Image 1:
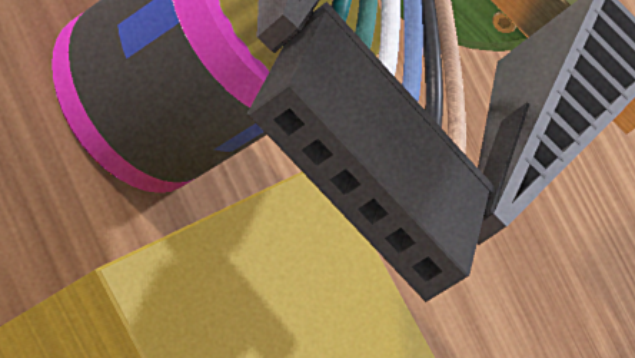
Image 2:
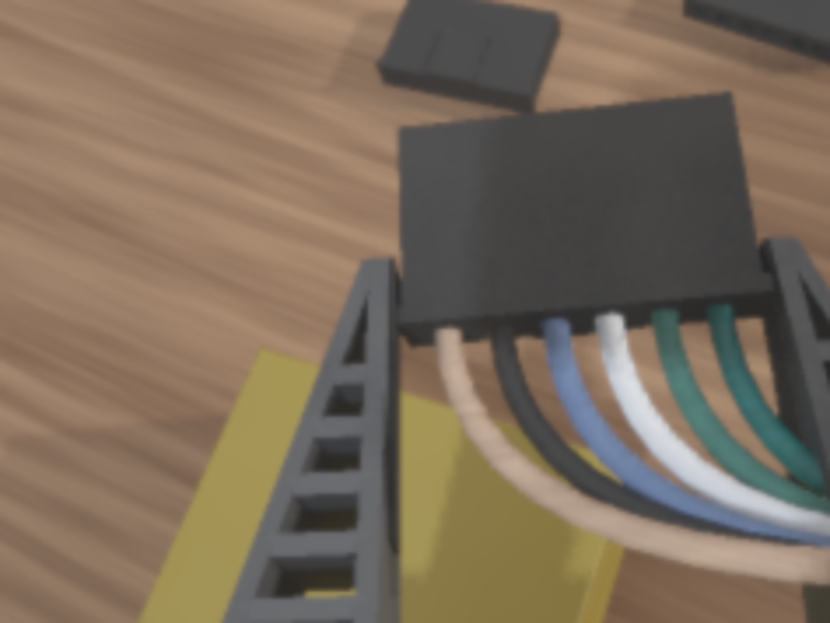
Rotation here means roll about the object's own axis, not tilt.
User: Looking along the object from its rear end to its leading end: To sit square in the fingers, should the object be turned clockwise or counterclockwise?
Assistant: clockwise
